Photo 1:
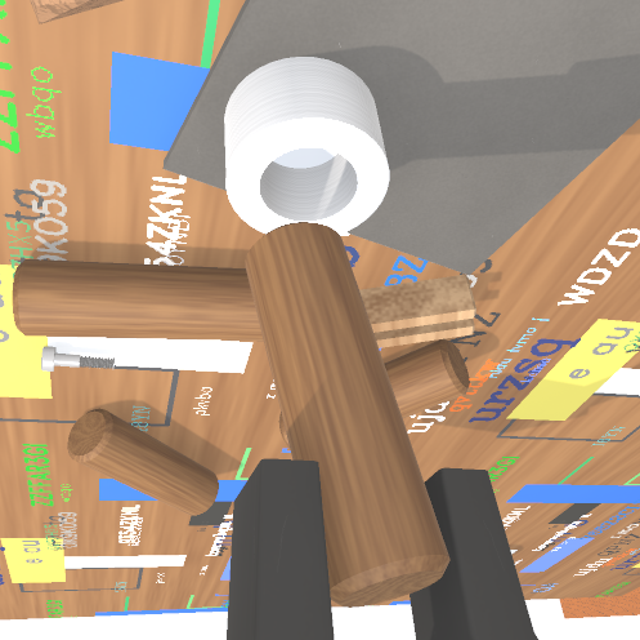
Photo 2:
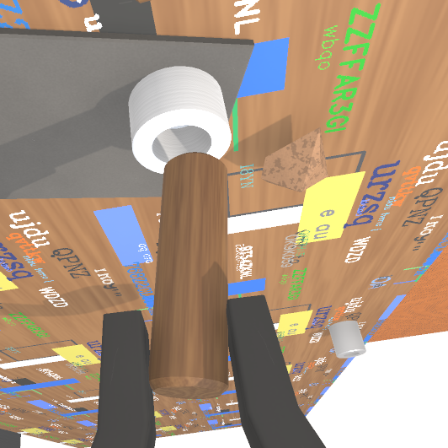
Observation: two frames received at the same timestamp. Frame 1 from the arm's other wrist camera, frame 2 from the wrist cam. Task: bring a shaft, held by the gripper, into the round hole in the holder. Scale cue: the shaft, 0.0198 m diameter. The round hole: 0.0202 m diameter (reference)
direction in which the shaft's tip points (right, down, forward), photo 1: [-0.26, -0.83, 0.49]
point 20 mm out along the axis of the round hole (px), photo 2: (189, 195)
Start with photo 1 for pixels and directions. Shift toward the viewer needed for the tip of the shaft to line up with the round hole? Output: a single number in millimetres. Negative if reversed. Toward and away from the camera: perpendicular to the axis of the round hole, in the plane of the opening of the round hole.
3.5
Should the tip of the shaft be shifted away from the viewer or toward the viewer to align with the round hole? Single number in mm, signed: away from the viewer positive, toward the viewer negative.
-3.5
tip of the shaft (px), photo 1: (293, 250)
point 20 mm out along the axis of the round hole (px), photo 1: (317, 260)
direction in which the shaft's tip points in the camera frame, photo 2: [0.05, -0.87, 0.49]
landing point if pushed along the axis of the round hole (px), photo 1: (288, 201)
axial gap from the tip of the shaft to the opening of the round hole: 13.7 mm
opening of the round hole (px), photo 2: (181, 145)
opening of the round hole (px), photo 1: (308, 186)
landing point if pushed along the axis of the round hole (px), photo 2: (190, 134)
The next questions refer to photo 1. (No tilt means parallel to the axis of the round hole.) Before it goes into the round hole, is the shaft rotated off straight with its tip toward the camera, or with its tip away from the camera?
It's rotated with its tip toward the camera.
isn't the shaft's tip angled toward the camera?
yes
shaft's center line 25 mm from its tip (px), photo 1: (324, 356)
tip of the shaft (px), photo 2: (195, 168)
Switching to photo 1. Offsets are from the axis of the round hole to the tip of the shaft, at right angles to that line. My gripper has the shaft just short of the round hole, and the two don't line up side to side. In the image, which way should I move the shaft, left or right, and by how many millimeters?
Right, 4.5 mm
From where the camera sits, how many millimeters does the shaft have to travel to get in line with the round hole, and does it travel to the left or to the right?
4.5 mm, to the right
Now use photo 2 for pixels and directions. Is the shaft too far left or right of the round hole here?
right
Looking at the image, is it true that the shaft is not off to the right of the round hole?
No
